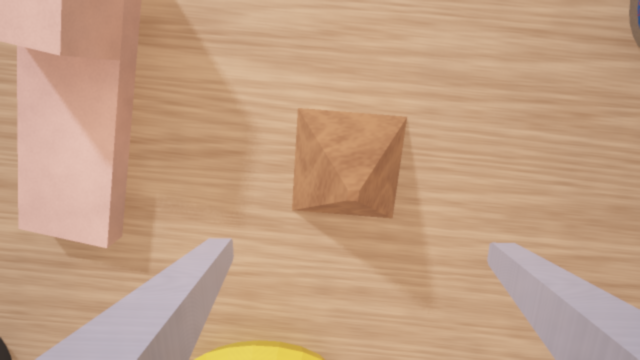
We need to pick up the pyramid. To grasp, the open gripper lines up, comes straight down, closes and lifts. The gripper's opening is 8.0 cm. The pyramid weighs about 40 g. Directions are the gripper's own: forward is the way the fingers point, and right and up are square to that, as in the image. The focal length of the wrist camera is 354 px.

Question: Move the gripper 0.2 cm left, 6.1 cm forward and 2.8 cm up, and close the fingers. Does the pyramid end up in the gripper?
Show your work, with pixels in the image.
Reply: Open fingertips: (260, 131) and (435, 133)
Their height above the table: 3.1 cm
Way in: clear.
Between the pads: nothing. They close 0.5 cm to the side of it.
Answer: No.
